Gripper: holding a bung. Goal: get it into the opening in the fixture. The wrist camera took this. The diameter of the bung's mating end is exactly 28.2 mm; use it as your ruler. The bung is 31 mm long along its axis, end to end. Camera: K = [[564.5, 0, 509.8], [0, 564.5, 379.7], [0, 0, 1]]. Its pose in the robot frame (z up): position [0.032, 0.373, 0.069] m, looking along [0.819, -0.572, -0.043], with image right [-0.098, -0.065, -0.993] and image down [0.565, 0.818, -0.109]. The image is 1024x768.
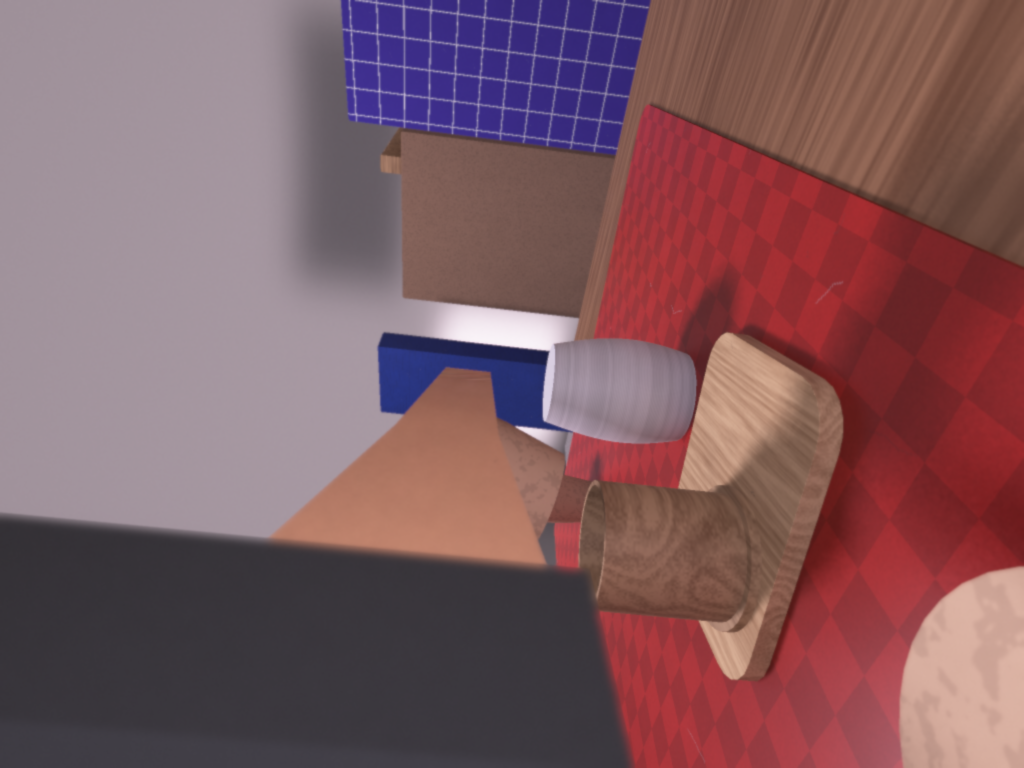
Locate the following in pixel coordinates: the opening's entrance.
[590, 543]

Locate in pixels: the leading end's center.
[544, 501]

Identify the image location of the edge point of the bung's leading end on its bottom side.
[527, 550]

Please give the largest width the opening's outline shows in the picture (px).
119

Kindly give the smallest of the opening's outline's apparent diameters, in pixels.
24

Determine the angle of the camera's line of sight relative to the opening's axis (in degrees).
78

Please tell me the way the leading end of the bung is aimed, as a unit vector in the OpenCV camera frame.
[0.93, 0.37, 0.04]

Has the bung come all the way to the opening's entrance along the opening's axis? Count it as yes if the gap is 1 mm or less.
no

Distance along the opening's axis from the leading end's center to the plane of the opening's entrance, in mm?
13.1 mm

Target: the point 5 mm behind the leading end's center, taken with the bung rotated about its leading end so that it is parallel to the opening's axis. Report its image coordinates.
[523, 499]

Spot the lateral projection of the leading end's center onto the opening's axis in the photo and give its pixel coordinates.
[538, 537]

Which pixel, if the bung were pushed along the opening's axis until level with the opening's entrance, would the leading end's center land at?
[599, 506]

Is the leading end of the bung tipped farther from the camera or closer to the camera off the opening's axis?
farther

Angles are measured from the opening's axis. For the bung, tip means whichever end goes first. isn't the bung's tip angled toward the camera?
no

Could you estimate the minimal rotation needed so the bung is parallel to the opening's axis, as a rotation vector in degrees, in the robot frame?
[-13, 9, 0]

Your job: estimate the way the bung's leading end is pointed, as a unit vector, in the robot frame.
[0.15, 0.22, -0.96]

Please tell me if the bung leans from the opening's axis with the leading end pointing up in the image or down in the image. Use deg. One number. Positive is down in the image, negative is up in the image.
15

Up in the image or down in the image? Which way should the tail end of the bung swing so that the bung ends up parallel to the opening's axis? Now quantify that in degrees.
15° down

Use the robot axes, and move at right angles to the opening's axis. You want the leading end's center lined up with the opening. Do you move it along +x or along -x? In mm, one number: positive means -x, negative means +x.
-9.8

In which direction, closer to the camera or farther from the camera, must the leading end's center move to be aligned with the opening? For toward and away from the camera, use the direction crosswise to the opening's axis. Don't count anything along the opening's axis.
farther

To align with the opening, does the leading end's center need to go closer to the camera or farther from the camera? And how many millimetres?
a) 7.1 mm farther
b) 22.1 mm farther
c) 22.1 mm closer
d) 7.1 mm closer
a

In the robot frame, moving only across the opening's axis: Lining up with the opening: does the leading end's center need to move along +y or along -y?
+y
